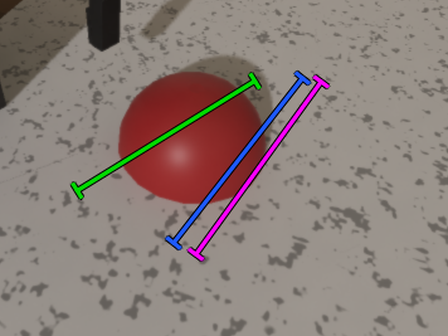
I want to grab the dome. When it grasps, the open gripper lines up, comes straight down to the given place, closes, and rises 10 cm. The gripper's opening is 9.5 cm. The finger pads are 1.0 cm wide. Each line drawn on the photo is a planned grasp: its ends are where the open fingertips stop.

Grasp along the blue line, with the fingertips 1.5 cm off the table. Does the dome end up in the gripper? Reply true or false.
false
